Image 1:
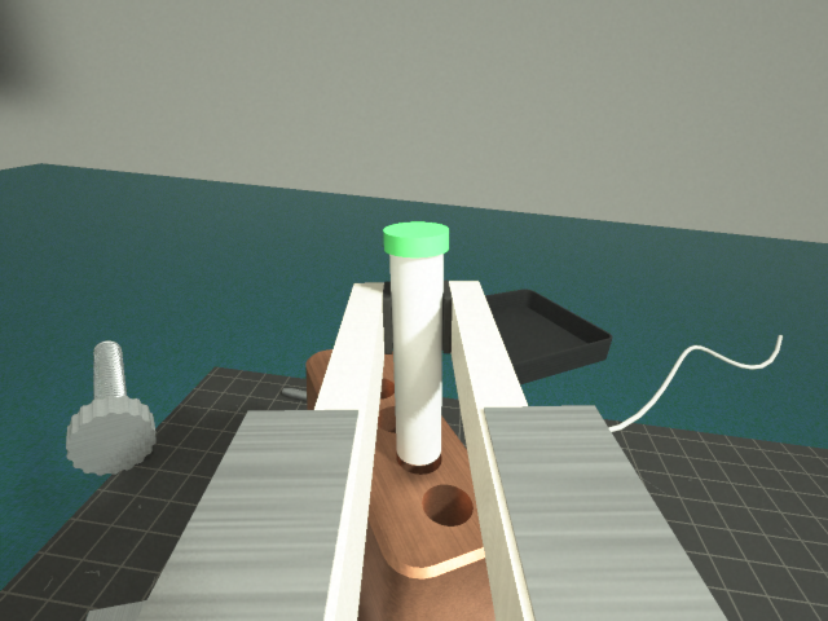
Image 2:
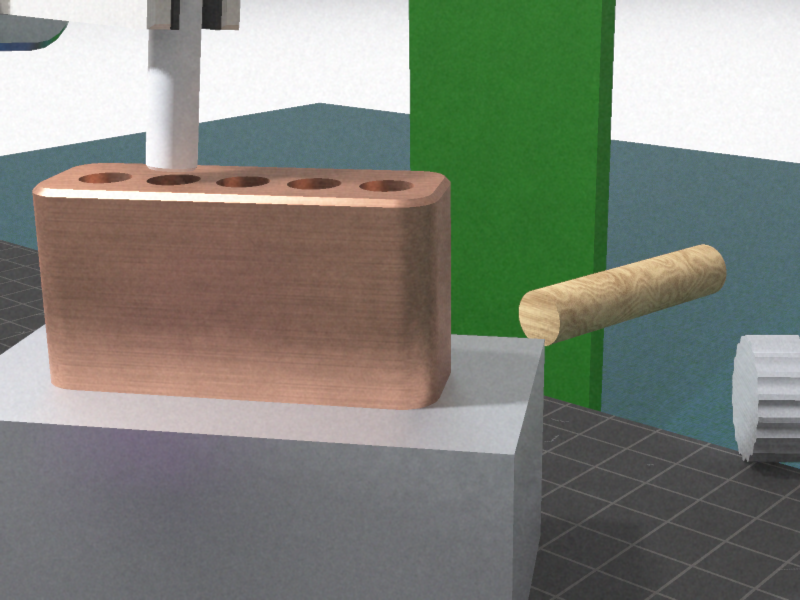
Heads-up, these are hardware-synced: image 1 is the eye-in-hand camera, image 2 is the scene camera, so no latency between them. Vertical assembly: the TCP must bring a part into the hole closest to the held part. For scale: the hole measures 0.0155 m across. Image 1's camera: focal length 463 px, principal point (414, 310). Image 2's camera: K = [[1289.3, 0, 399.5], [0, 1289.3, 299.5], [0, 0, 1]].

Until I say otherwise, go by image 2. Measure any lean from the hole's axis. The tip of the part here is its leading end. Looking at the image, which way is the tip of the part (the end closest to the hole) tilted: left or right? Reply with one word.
left

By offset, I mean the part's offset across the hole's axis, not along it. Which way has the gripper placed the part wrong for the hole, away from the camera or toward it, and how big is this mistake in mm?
Away from the camera, 0.8 mm.

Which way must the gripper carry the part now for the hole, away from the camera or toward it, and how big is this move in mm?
Toward the camera, 0.8 mm.

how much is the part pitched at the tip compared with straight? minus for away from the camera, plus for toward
+2°

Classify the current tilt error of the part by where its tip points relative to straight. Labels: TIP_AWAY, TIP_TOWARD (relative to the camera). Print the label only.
TIP_TOWARD
